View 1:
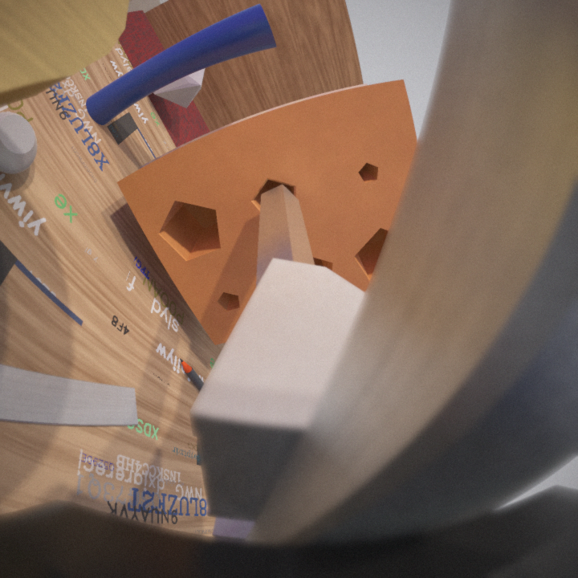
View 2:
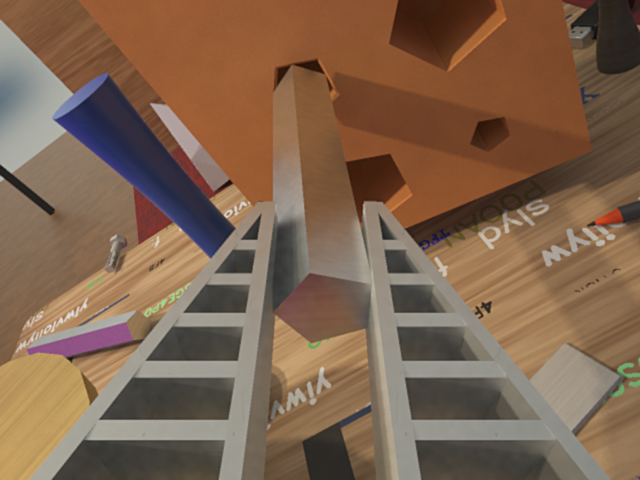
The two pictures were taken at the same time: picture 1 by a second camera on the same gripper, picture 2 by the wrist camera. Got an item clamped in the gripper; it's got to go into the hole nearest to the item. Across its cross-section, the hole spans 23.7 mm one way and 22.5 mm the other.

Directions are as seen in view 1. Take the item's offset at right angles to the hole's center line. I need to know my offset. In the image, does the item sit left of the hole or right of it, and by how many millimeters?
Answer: Right of it, 1.8 mm
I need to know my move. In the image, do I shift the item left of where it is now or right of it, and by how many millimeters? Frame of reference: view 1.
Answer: Left of it, 1.8 mm
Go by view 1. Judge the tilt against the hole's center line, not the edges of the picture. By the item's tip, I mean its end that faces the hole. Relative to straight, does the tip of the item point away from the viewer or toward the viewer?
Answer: toward
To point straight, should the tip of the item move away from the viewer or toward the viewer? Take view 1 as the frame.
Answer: away
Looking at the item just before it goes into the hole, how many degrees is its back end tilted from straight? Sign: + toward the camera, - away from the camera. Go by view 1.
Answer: -3°
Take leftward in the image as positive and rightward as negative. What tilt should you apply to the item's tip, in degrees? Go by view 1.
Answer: -2°
